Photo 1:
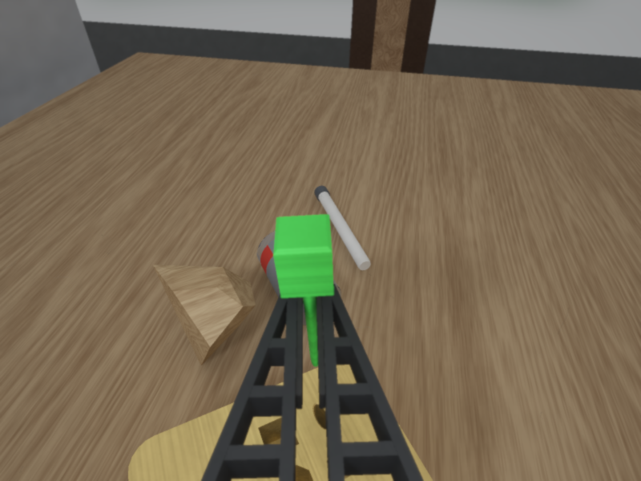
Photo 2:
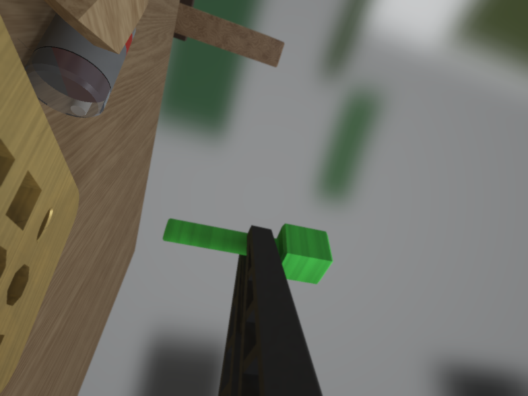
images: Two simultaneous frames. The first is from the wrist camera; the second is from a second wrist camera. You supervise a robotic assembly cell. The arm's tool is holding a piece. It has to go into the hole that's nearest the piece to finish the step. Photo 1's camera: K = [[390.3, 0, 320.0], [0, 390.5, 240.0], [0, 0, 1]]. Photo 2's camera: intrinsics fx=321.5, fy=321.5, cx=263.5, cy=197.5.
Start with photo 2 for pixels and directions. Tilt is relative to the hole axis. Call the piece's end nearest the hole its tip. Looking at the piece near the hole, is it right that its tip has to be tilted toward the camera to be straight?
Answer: Yes
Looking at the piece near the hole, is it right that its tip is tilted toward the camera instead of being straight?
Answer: No
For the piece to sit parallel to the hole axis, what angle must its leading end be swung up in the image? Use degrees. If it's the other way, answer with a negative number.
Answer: 1
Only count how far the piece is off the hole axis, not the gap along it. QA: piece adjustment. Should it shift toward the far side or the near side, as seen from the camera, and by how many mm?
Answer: Near side, 1.9 mm
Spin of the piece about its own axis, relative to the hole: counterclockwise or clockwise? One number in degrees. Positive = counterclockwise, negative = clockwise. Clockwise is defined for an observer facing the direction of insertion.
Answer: -23
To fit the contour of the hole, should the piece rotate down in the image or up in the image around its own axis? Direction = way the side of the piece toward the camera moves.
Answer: down
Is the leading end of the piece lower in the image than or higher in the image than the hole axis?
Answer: higher
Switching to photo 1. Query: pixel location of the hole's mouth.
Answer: (321, 415)
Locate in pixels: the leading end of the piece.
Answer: (315, 354)
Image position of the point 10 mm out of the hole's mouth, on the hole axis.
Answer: (321, 403)
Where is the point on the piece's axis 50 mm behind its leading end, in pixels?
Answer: (304, 254)
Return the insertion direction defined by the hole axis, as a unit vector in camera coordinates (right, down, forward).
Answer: [-0.01, 0.75, 0.66]
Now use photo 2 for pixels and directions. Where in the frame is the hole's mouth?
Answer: (45, 224)
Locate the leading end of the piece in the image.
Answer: (165, 228)
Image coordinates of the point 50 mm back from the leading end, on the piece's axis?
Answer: (303, 254)
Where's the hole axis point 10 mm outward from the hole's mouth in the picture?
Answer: (80, 231)
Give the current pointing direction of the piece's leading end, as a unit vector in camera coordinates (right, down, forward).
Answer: [-0.96, -0.20, -0.18]
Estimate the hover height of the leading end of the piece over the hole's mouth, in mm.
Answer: 34.9 mm
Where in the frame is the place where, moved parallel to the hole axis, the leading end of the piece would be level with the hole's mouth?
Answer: (53, 206)
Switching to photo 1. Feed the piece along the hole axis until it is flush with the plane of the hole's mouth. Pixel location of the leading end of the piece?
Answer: (315, 401)
